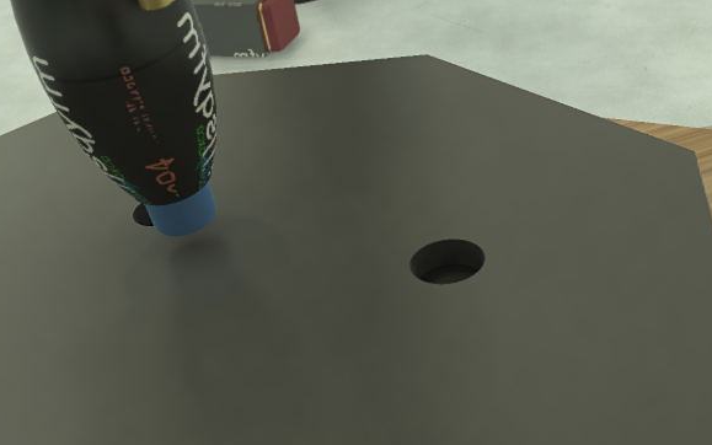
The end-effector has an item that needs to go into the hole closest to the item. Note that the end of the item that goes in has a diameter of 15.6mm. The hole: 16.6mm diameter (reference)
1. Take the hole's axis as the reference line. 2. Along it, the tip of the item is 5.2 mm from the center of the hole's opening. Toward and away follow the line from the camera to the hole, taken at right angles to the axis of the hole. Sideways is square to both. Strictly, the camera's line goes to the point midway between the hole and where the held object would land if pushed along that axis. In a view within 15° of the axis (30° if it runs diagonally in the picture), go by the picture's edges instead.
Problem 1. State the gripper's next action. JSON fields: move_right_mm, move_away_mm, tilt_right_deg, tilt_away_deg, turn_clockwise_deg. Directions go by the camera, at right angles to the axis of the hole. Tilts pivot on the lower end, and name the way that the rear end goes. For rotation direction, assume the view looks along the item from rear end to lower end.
{"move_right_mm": -4.1, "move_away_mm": 16.0, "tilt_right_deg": 2, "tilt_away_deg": 6, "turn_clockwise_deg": 0}
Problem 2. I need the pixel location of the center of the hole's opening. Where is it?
(165, 207)
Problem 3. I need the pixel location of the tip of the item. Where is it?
(185, 215)
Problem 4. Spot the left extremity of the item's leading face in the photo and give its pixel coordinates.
(155, 226)
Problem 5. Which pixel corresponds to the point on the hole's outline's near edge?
(170, 223)
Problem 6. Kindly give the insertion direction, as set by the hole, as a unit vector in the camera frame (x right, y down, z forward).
[0.14, 0.79, 0.59]
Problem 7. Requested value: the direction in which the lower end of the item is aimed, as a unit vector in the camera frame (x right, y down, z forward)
[0.14, 0.72, 0.68]
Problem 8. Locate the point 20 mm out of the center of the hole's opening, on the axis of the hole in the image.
(141, 139)
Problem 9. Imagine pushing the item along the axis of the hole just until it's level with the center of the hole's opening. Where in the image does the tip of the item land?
(191, 233)
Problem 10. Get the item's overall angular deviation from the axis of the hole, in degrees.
7 degrees
